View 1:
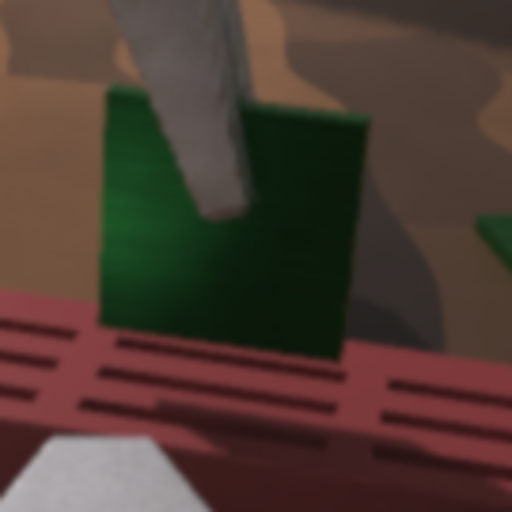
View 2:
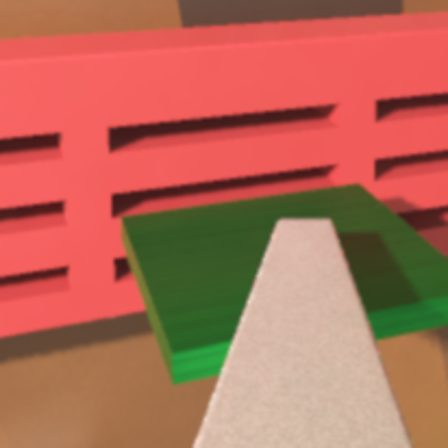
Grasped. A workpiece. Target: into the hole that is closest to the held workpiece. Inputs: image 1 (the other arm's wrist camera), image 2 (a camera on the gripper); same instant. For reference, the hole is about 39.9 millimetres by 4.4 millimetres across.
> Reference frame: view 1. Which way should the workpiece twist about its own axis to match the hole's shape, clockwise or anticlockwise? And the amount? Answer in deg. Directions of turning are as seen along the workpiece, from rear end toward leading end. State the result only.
0.0 degrees
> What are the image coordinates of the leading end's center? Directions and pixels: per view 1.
(219, 340)
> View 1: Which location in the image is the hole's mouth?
(215, 390)
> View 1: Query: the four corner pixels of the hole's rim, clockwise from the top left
(101, 365), (339, 403), (335, 416), (93, 377)
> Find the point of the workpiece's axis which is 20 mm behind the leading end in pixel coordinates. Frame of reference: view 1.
(228, 224)
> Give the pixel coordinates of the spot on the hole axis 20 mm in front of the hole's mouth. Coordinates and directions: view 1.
(224, 278)
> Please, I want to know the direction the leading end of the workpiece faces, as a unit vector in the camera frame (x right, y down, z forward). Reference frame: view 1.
[-0.04, 0.87, 0.49]
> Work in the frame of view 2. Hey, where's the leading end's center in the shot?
(245, 209)
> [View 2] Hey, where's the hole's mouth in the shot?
(230, 190)
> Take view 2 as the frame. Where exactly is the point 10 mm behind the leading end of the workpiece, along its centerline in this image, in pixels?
(264, 234)
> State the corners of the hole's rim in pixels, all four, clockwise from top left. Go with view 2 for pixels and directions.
(110, 193), (339, 163), (339, 186), (111, 219)
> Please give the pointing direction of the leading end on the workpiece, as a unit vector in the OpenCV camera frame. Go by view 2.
[-0.37, -0.19, 0.91]
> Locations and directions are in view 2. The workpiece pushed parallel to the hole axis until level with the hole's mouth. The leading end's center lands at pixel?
(231, 190)
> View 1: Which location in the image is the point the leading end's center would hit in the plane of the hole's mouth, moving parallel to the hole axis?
(215, 390)
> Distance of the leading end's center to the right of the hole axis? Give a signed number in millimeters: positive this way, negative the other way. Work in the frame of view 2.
0.0
